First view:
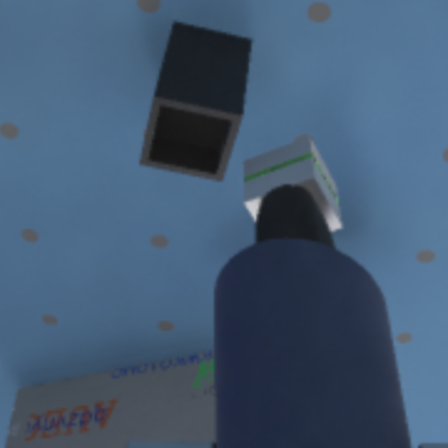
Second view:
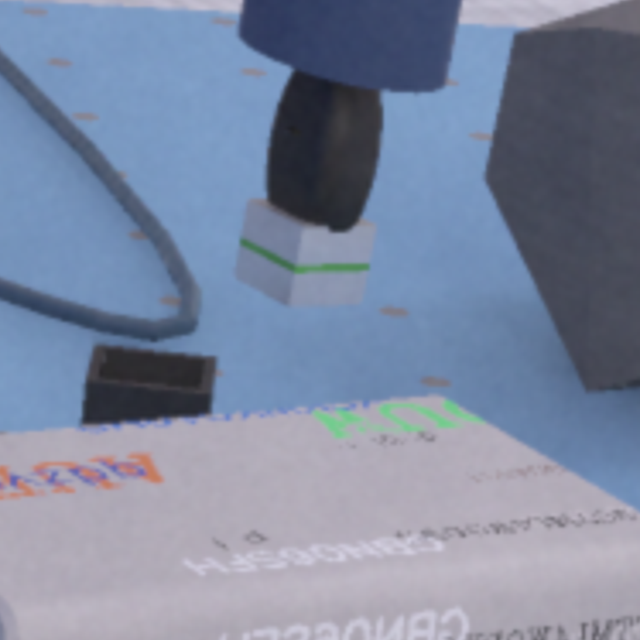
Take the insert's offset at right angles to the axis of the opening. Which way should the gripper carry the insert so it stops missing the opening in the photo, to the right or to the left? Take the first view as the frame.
It should carry it to the left.
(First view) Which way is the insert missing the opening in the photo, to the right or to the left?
It's missing it to the right.
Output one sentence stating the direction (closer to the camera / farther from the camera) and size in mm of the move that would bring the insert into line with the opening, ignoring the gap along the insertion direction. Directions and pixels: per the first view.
Move it 3 mm farther from the camera.
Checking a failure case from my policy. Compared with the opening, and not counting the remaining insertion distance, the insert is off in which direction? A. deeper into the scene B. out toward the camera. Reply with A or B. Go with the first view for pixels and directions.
B
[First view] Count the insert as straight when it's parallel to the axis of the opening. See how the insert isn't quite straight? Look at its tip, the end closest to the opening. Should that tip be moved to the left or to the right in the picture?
Right
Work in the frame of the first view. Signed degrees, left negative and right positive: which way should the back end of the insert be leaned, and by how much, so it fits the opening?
-4°
